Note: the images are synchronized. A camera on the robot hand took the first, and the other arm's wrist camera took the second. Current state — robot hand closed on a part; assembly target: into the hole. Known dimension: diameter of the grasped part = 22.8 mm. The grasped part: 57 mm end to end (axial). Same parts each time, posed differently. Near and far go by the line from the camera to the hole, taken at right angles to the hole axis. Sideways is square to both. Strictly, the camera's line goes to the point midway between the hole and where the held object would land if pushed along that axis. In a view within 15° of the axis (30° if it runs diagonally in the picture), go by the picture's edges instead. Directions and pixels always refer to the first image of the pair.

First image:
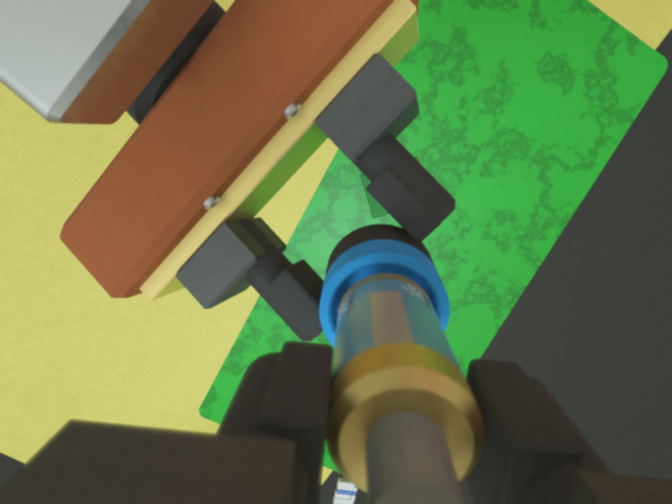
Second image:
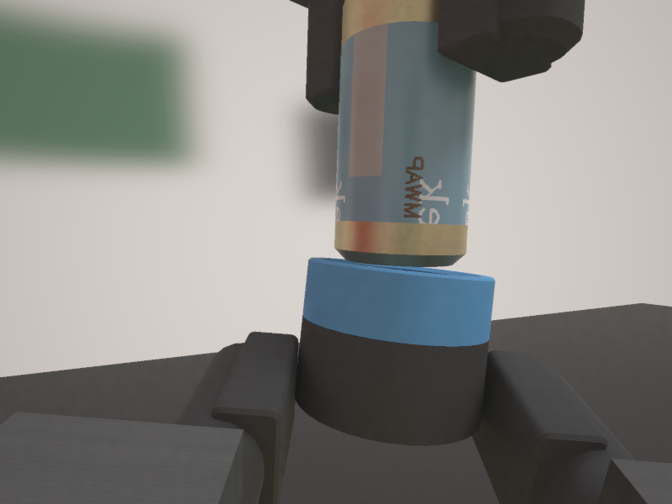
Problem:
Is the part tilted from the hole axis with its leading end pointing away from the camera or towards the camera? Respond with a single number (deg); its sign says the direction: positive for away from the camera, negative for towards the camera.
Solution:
5
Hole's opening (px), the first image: [384, 313]
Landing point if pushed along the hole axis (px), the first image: [384, 312]
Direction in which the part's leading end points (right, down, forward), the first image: [0.05, -0.25, 0.97]

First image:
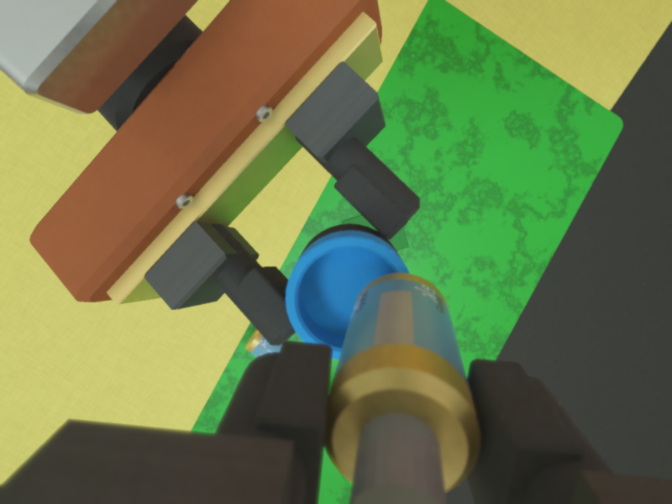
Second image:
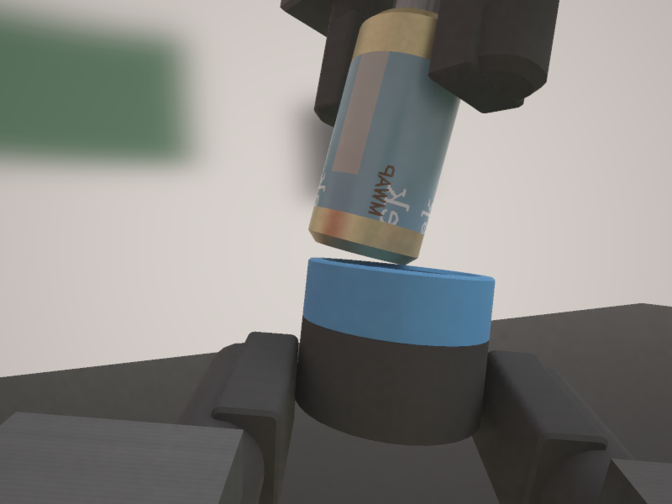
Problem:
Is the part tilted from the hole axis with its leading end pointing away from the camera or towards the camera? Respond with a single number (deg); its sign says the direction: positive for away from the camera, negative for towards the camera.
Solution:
-3
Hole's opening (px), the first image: [350, 300]
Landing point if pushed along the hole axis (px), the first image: [399, 312]
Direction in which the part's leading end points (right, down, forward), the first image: [0.15, -0.26, 0.95]

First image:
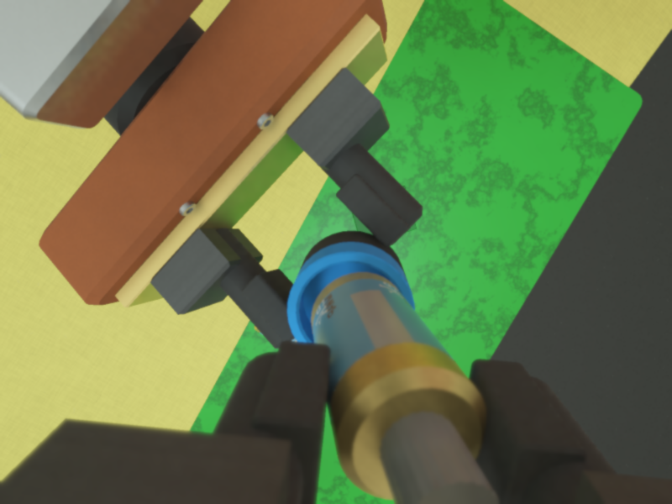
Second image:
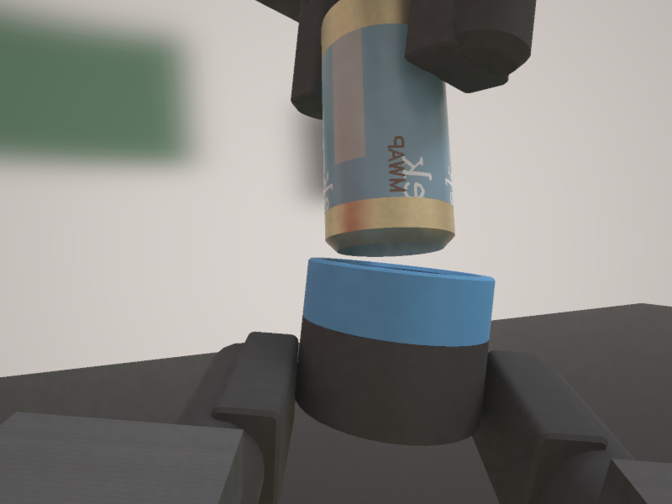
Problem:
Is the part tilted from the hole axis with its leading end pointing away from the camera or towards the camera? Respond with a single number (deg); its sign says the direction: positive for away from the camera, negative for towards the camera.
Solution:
-1
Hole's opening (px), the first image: [350, 313]
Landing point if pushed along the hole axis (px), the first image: [357, 309]
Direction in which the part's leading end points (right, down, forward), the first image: [-0.15, -0.26, 0.95]

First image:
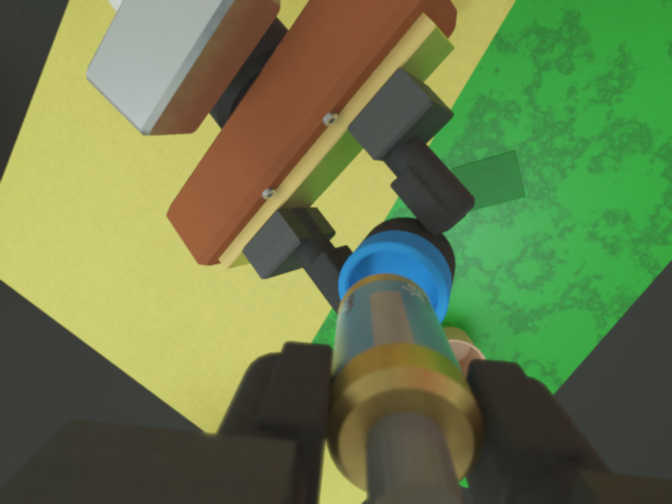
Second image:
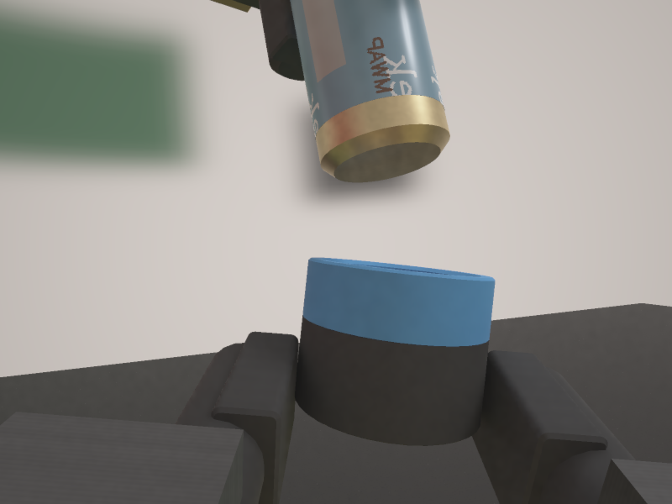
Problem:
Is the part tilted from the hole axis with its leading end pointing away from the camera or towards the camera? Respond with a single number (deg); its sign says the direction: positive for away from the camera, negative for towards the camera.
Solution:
12
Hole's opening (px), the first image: [390, 294]
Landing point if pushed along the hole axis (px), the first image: [398, 284]
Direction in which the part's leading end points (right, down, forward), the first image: [0.05, -0.25, 0.97]

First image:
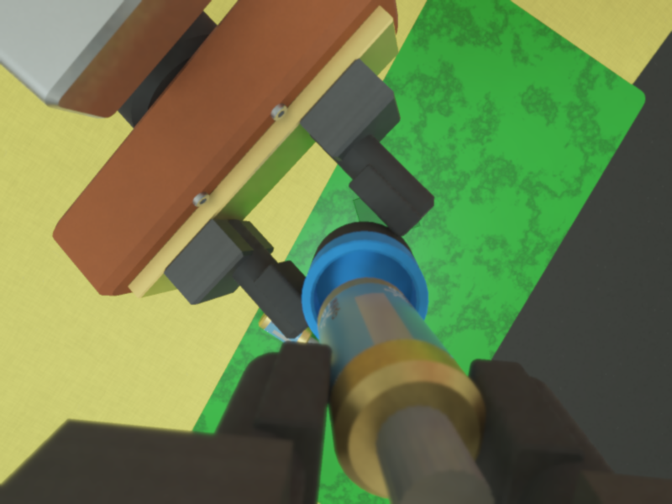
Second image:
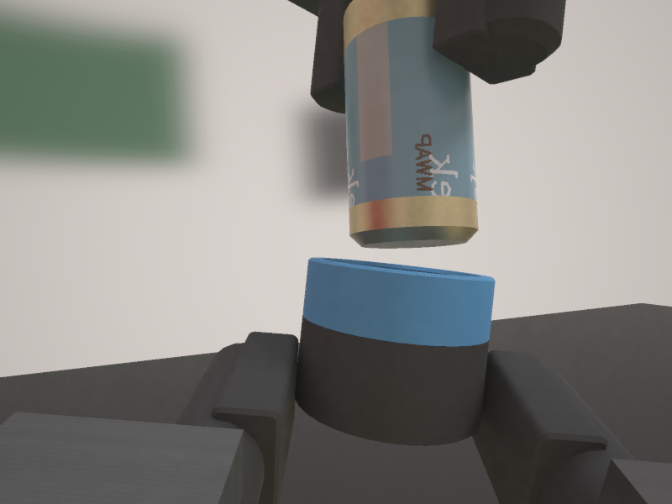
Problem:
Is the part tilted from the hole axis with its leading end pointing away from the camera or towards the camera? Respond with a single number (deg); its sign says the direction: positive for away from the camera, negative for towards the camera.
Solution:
2
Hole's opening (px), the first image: [364, 301]
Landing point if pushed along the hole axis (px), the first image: [363, 312]
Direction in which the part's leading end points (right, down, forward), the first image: [-0.10, -0.21, 0.97]

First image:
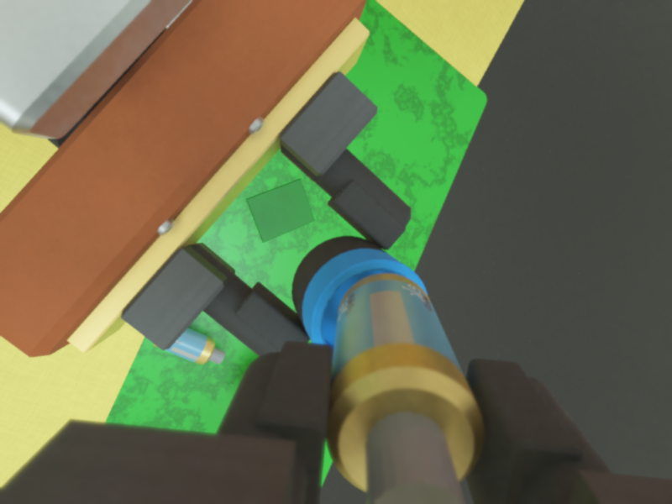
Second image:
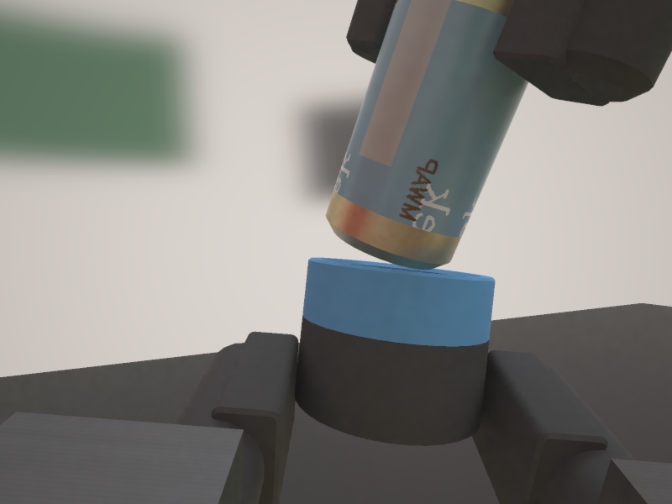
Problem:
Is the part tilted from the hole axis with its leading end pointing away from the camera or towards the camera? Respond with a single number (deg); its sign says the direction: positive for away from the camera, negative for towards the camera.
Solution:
14
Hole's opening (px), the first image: [373, 320]
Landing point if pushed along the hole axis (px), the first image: [379, 309]
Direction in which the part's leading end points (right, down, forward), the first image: [0.05, -0.25, 0.97]
